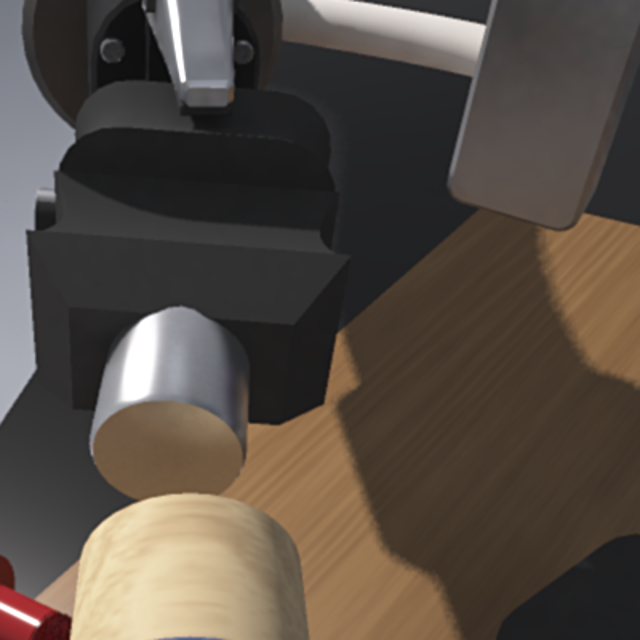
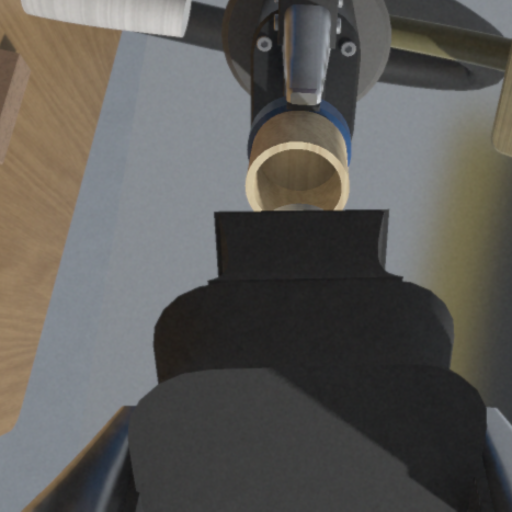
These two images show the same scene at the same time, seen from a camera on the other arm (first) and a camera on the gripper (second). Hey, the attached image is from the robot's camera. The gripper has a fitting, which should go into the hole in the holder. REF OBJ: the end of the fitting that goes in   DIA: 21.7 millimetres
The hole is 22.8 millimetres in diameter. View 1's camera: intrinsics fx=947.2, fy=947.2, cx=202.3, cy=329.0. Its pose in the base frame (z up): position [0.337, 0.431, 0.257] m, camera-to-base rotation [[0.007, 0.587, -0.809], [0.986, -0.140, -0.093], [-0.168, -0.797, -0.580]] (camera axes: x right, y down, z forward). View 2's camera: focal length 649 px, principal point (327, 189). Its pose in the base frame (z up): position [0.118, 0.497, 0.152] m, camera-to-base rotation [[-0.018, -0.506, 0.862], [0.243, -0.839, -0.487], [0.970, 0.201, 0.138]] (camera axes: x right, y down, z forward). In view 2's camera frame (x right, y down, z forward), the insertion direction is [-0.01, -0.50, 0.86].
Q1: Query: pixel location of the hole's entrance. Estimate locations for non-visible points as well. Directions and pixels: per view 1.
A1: (190, 572)

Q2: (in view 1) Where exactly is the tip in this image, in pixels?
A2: (167, 456)

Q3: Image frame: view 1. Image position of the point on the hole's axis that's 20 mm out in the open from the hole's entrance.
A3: (191, 457)

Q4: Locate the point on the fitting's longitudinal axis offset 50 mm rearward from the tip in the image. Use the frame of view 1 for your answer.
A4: (192, 253)

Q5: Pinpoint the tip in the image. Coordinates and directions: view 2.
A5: (298, 242)

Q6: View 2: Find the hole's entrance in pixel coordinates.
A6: (297, 188)

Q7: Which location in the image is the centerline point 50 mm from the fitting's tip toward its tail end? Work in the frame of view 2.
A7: (305, 400)

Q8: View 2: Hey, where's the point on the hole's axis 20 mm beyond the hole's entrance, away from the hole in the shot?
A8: (295, 232)

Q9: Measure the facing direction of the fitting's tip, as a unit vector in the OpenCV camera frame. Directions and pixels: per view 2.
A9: [-0.06, -0.45, 0.89]

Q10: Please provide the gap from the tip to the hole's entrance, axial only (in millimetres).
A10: 19.3 mm

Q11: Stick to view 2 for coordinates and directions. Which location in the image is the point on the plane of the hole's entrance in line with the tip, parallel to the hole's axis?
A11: (300, 199)

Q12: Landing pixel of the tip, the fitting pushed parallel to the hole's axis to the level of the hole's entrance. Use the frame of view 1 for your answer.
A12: (163, 567)

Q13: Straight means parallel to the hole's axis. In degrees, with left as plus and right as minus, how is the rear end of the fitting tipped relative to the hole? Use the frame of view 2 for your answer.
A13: -2.7°

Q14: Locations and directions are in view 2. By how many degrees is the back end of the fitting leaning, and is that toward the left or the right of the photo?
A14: 2.7°, toward the right.

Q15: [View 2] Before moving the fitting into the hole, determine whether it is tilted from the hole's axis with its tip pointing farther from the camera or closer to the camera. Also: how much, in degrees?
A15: farther, 3.8°

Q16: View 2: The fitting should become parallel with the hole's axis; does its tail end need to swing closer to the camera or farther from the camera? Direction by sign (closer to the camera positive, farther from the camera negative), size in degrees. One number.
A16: -3.8

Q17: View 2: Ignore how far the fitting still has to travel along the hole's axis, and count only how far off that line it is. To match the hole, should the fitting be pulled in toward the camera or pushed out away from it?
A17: Pulled in

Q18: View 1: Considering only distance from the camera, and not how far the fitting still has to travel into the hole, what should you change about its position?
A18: Move it farther from the camera
